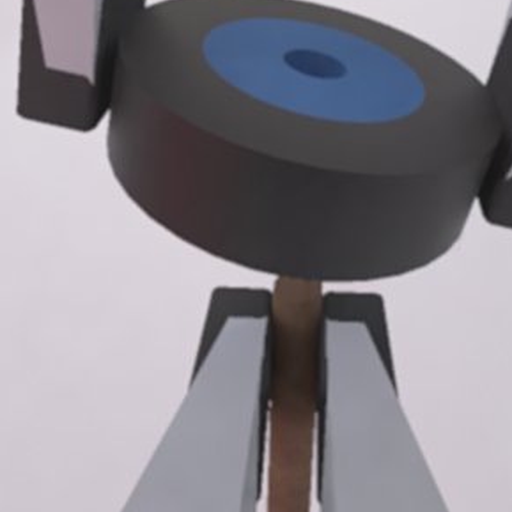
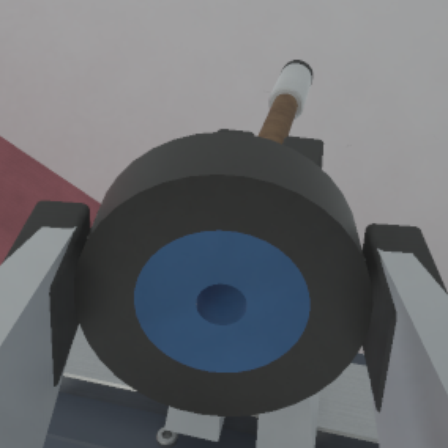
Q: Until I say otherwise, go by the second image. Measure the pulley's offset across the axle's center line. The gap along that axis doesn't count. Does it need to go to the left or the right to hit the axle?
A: right

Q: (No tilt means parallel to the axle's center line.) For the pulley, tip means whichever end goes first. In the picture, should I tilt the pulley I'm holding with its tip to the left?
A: No

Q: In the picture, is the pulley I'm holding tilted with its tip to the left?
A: Yes

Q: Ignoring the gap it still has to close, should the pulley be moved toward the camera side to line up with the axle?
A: Yes

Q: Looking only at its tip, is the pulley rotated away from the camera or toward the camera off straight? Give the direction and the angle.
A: Toward the camera, 3°

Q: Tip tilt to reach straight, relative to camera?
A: 3° away from the camera.

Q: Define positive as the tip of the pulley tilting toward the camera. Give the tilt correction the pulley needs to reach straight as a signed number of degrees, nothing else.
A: -3
